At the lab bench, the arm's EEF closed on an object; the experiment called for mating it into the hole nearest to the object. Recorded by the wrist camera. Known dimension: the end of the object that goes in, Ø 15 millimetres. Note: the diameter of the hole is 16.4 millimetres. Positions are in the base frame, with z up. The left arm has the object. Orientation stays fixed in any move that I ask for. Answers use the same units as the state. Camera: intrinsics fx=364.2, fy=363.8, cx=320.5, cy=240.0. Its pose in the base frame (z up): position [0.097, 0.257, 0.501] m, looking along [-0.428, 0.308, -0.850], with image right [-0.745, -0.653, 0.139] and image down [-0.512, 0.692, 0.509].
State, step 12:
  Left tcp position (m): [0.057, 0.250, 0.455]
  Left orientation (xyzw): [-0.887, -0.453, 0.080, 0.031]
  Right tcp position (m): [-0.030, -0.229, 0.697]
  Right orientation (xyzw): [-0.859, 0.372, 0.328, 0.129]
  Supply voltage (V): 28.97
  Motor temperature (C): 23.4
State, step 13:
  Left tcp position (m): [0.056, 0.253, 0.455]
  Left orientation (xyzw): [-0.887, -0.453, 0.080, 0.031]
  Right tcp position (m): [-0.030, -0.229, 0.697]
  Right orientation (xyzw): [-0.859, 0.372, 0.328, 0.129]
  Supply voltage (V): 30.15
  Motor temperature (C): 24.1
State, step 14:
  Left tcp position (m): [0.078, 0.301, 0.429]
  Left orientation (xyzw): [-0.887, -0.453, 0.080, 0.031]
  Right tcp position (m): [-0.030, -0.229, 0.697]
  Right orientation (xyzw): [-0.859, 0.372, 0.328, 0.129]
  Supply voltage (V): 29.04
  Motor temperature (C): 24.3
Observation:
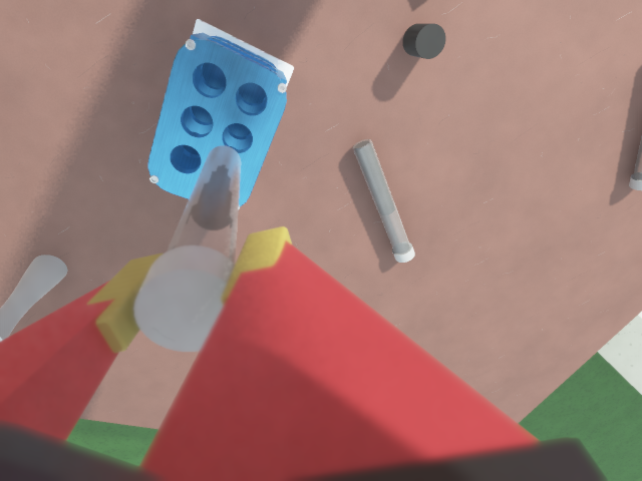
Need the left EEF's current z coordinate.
0.429
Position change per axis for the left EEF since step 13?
[0.022, 0.048, -0.026]
